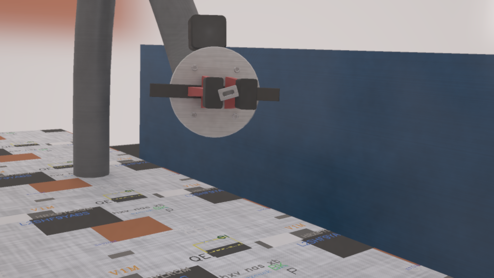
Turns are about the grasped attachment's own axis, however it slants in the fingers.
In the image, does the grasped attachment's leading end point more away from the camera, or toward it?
Toward

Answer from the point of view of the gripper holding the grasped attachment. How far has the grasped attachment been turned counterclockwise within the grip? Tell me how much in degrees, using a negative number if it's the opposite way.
-18
